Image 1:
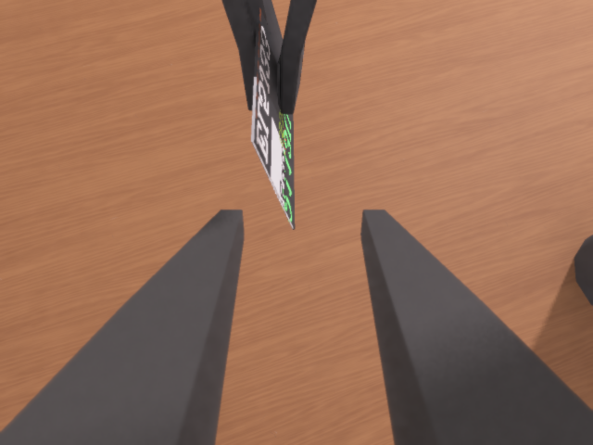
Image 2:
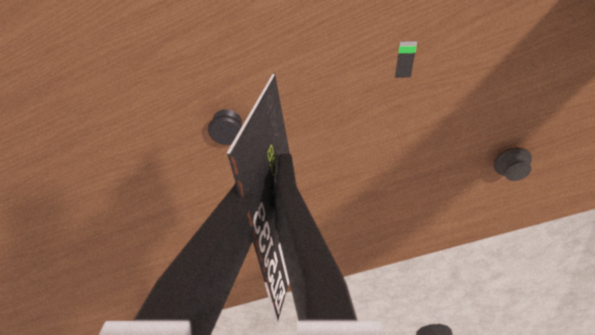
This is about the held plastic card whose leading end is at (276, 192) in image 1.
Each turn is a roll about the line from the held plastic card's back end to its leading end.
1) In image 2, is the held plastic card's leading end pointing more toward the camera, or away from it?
Away

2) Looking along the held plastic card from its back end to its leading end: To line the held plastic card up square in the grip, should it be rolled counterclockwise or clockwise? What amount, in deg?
Counterclockwise, 12°
